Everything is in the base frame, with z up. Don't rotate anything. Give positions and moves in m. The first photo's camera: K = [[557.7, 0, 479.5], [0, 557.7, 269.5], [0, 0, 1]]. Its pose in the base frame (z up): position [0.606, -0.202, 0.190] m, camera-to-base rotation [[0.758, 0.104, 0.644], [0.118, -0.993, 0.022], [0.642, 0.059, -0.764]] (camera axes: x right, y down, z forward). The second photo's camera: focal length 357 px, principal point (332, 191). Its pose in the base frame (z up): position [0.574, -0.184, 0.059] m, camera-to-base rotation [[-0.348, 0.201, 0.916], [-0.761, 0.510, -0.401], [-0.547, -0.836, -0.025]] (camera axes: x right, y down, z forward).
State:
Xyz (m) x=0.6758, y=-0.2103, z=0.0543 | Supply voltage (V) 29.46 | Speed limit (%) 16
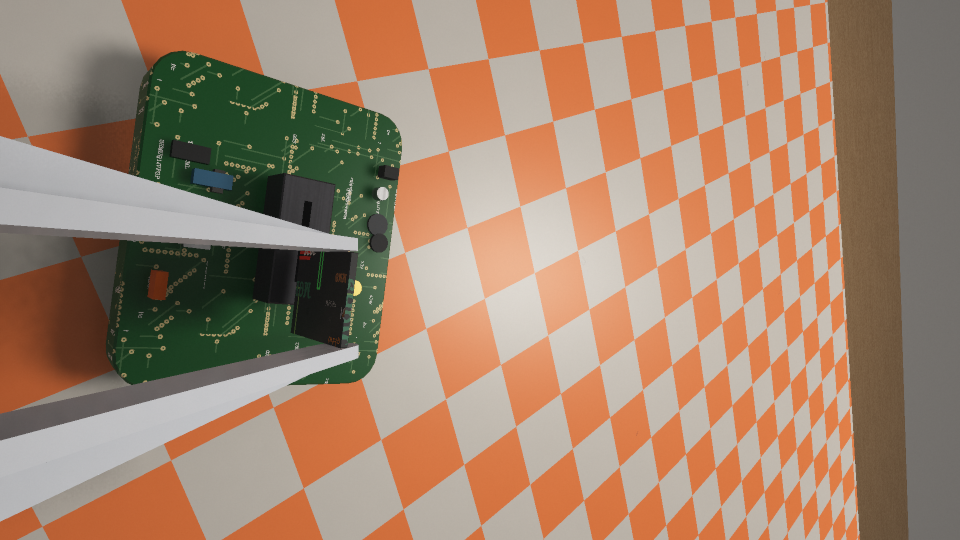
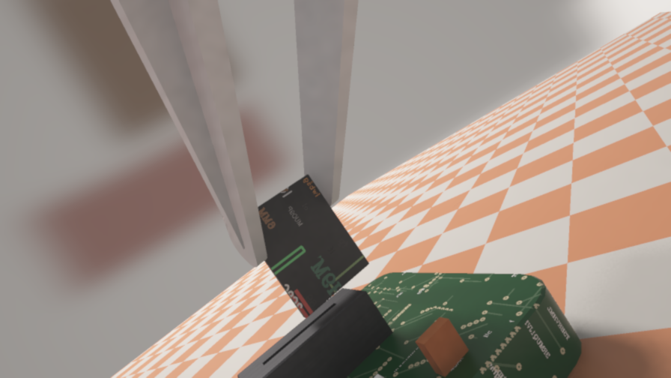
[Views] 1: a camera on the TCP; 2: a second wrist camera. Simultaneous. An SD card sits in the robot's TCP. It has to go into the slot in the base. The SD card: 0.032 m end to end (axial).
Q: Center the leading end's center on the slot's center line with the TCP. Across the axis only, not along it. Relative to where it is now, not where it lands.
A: x=0.0006, y=0.0148, z=0.0000
